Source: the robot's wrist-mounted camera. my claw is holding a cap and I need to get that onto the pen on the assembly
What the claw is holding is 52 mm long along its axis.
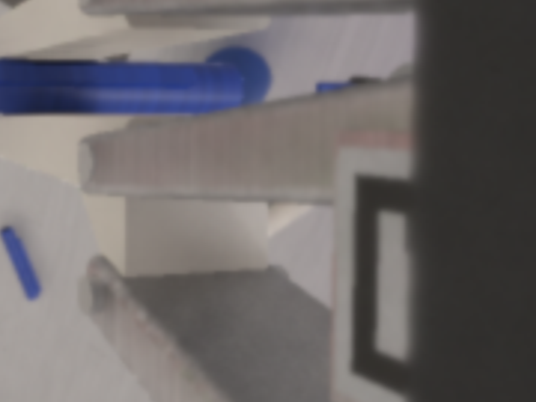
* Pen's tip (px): (318, 86)
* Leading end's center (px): (228, 90)
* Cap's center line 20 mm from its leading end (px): (126, 88)
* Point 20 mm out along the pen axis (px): (214, 70)
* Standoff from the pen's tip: 11.5 mm
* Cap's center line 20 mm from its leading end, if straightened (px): (126, 74)
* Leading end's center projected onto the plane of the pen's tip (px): (285, 98)

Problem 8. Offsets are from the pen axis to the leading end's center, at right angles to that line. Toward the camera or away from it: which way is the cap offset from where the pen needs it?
Away

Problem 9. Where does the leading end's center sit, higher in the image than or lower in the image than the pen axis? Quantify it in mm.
2.9 mm lower

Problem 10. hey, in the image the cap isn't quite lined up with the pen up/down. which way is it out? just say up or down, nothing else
down

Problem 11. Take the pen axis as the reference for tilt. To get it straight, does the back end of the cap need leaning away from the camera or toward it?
Away from the camera

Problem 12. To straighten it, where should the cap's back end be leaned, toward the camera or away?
It should be leaned away from the camera.

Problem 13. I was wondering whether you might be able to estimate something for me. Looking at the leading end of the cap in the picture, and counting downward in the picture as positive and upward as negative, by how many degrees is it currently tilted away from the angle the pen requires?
-7°
